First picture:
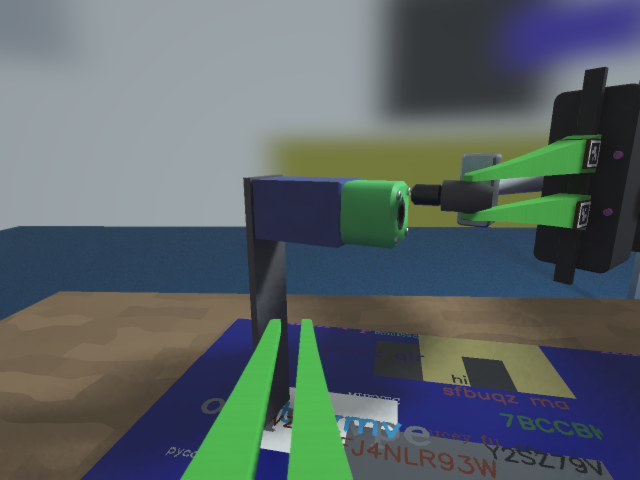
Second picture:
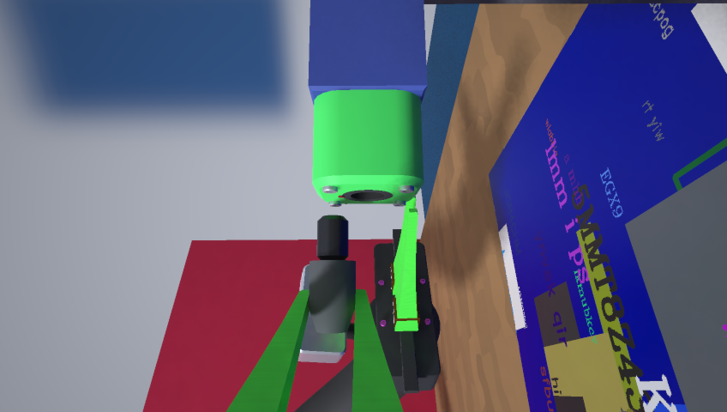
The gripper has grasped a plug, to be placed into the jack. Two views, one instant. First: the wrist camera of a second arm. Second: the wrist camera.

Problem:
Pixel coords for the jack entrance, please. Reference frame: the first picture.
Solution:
[401, 214]

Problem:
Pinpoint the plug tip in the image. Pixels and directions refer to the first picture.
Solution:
[412, 194]

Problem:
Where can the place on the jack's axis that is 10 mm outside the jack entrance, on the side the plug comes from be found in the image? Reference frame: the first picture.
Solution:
[421, 216]

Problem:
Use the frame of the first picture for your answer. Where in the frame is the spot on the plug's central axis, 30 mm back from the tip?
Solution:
[480, 197]

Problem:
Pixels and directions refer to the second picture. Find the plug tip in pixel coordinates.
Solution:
[333, 216]

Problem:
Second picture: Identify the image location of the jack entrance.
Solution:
[367, 195]

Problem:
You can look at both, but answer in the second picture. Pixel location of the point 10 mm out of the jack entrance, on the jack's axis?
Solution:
[367, 227]

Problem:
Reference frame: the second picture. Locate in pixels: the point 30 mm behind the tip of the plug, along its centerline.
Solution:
[332, 314]

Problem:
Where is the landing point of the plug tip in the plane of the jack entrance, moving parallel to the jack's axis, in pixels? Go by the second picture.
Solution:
[333, 198]

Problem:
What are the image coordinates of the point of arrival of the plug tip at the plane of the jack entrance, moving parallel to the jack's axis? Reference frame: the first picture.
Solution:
[400, 193]

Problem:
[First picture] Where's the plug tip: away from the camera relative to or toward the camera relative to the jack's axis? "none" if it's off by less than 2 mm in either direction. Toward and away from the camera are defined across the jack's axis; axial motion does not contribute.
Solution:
Toward

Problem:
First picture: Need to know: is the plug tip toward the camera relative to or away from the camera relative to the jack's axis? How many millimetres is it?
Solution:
Toward, 5.5 mm
